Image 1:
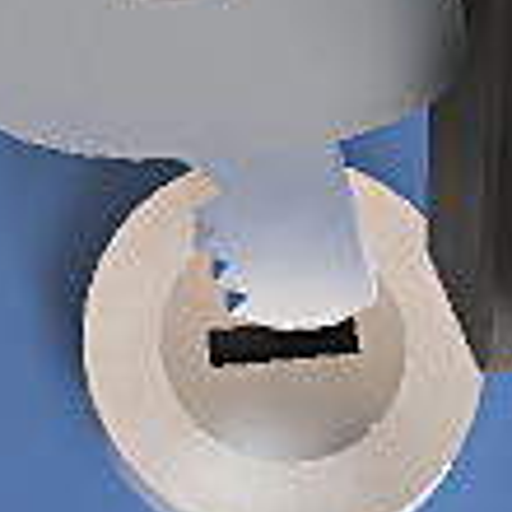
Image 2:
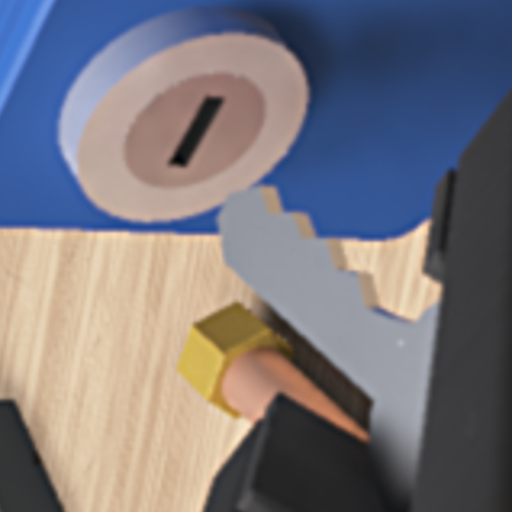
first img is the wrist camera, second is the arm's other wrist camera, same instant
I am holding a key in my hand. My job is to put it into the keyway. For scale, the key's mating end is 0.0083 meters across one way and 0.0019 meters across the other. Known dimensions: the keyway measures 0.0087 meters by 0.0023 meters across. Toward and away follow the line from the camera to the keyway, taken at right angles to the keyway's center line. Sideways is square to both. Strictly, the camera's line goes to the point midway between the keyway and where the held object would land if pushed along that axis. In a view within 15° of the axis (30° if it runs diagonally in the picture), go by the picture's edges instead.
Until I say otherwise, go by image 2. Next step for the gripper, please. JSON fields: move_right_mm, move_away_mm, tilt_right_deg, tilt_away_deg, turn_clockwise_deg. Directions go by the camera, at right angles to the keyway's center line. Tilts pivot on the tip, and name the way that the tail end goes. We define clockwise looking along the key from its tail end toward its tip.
{"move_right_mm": 1.0, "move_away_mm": 1.2, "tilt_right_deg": -12, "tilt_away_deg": 5, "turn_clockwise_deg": -5}
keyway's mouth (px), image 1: (282, 341)
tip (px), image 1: (305, 311)
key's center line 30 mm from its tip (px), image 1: (220, 77)
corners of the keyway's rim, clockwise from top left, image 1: (205, 329), (353, 315), (360, 353), (211, 368)
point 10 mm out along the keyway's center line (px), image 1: (300, 286)
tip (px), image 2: (230, 206)
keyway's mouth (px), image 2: (196, 131)
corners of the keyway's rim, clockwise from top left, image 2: (205, 95), (226, 97), (186, 166), (166, 165)
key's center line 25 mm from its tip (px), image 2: (406, 361)
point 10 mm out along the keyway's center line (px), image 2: (242, 204)
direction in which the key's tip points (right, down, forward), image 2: [-0.68, -0.53, 0.50]
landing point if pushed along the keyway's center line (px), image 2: (182, 130)
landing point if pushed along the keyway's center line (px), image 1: (286, 367)
